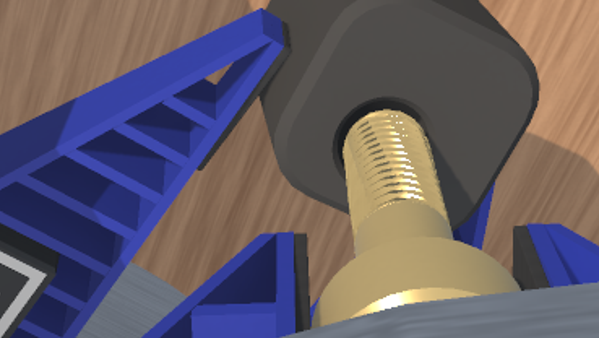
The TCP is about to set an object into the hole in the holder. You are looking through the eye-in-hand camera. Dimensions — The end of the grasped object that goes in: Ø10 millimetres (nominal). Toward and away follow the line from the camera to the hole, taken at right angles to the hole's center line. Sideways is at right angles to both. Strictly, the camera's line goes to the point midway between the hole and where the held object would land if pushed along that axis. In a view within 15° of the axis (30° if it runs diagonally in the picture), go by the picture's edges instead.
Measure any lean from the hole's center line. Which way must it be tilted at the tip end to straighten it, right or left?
left
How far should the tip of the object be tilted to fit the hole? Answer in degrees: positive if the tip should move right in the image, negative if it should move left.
-6.7°
